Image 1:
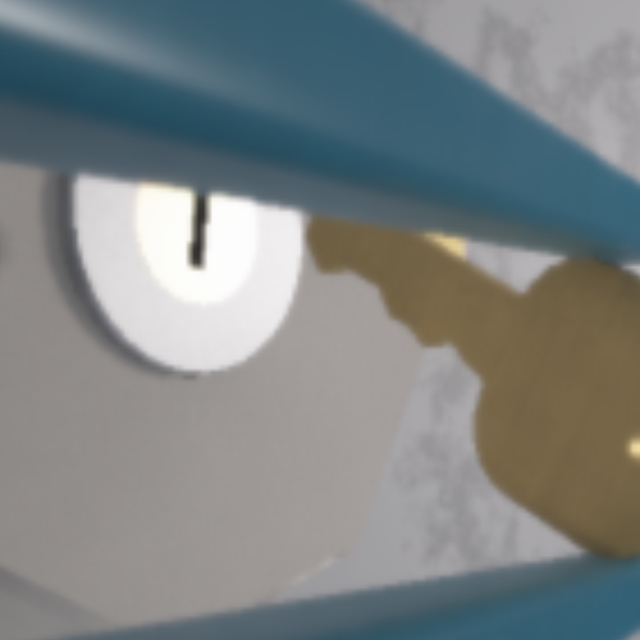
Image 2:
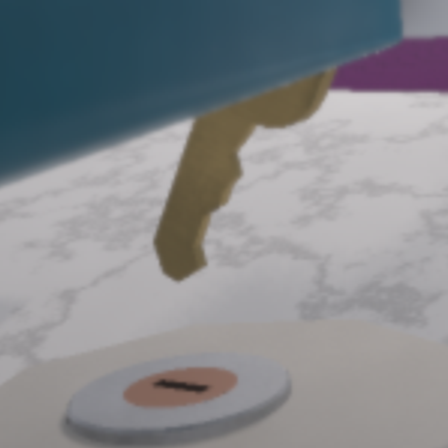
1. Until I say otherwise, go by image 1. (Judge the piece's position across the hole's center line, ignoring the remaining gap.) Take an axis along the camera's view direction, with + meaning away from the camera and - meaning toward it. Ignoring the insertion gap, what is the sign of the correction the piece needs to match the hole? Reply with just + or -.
+

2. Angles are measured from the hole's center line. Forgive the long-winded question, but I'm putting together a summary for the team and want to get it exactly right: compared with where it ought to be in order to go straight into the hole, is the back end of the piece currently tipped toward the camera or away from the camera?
Toward

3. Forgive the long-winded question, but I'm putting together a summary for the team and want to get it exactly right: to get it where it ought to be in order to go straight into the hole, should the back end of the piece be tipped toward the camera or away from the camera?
Away

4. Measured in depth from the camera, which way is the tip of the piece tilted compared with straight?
Away from the camera

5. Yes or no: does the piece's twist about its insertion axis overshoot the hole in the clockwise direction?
No

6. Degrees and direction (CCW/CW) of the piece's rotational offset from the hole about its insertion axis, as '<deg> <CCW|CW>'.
5.9 CCW

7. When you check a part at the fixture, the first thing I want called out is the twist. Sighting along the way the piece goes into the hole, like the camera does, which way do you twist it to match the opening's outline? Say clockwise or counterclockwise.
clockwise

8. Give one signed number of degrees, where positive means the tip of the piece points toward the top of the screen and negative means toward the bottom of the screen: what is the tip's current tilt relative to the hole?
26.5

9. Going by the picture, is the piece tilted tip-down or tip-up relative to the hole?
tip-up
